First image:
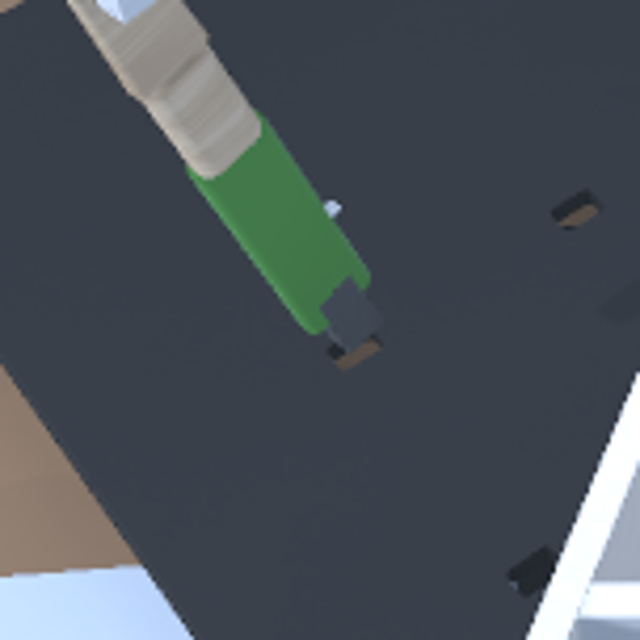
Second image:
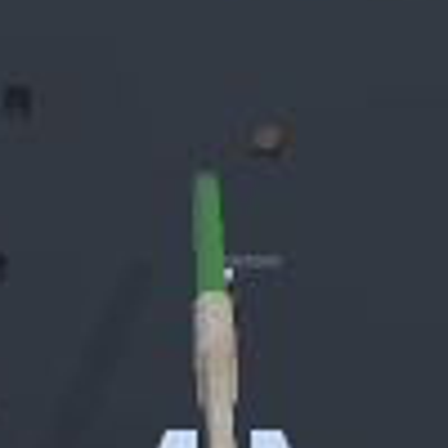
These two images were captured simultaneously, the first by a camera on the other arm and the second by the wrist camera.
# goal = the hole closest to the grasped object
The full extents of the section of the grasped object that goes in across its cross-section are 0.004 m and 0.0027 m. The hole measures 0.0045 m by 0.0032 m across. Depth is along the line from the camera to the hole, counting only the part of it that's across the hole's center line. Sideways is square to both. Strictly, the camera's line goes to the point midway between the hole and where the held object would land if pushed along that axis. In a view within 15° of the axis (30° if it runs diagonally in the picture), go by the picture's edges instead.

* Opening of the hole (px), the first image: (355, 347)
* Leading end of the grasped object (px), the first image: (357, 330)
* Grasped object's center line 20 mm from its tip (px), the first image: (277, 217)
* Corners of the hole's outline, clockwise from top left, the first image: (324, 349), (367, 322), (385, 345), (342, 372)
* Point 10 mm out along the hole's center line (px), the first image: (336, 285)
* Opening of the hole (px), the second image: (267, 143)
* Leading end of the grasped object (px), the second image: (205, 185)
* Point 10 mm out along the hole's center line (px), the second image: (269, 191)
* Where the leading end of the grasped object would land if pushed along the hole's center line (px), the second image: (206, 120)
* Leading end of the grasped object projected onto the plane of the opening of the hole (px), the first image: (383, 413)

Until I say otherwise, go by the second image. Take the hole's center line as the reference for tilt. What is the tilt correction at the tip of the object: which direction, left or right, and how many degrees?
Right, 2°

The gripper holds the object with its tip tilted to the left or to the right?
The tip is tilted to the left.

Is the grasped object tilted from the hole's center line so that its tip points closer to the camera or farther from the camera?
Farther

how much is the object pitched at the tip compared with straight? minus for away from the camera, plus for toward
-10°

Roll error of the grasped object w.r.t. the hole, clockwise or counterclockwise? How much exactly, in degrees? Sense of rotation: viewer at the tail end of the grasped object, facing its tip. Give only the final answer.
11° counterclockwise

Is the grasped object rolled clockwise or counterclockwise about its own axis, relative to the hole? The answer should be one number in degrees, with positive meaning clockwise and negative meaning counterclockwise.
-11

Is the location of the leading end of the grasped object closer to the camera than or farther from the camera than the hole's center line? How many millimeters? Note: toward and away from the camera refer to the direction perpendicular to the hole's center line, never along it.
3.3 mm closer

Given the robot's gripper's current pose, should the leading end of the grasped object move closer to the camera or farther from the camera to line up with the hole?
Farther

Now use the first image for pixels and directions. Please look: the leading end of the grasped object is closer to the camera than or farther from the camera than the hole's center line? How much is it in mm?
8.0 mm closer

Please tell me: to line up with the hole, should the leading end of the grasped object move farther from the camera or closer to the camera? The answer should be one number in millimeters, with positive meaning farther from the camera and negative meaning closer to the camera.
8.0

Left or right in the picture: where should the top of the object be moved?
Right

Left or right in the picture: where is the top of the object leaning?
Left
